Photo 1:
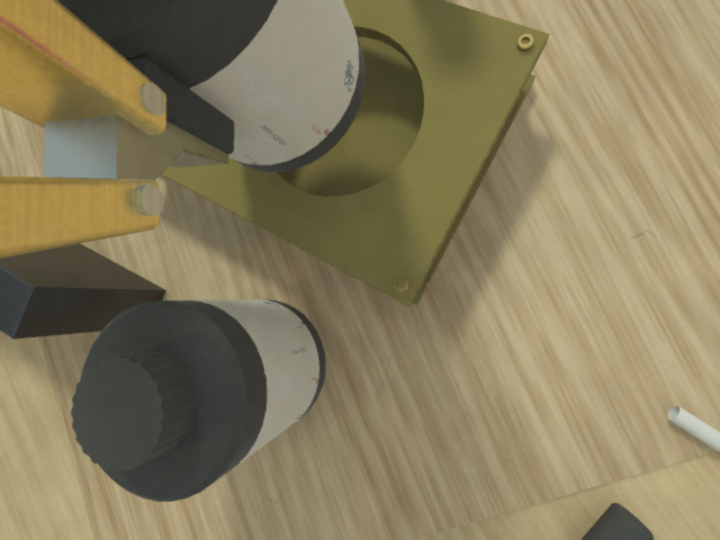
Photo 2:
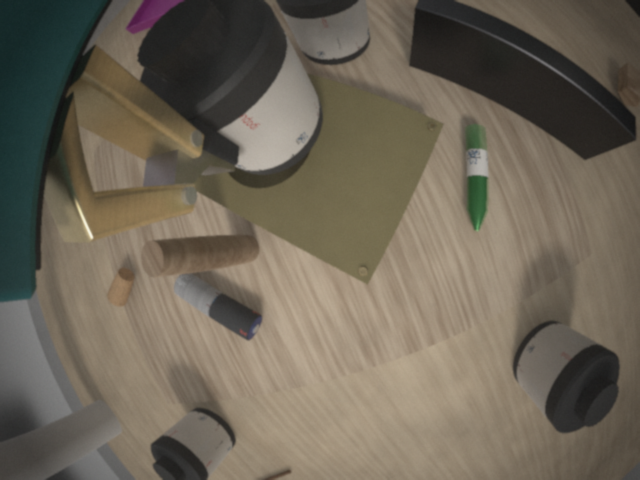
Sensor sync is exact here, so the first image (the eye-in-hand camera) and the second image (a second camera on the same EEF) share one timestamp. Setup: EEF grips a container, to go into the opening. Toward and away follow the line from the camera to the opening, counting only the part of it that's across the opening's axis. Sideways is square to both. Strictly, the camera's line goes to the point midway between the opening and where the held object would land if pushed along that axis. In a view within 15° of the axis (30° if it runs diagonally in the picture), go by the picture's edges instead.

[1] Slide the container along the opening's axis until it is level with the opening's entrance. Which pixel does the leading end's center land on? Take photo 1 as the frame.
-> (303, 112)
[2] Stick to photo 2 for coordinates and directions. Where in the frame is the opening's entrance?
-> (264, 138)
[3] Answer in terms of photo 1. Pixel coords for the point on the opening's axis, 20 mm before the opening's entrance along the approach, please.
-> (316, 80)
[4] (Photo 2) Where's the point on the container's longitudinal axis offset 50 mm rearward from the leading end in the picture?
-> (219, 73)
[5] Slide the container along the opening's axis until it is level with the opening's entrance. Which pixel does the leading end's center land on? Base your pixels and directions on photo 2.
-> (283, 136)
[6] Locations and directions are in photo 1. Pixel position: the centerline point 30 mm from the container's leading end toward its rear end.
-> (229, 28)
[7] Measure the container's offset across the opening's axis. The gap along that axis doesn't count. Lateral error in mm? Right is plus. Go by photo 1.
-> -9.6 mm
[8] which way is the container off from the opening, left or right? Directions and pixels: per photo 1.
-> left
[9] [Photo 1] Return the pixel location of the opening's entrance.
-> (336, 110)
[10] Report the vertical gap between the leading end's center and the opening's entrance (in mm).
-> 17.4 mm
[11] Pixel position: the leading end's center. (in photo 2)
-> (271, 125)
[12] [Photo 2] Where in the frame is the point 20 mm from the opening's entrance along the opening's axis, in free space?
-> (248, 126)
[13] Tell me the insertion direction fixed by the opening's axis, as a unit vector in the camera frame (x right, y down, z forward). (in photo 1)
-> [0.24, 0.06, 0.97]
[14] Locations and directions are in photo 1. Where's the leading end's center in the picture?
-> (282, 87)
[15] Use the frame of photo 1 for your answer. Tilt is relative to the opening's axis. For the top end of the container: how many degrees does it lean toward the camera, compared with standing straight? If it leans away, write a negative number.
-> +2°
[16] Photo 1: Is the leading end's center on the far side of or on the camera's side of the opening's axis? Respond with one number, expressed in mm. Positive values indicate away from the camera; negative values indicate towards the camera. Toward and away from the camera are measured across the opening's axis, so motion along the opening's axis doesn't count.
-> 7.9
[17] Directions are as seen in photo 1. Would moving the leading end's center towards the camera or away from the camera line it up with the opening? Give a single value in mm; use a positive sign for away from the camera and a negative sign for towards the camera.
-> -7.9
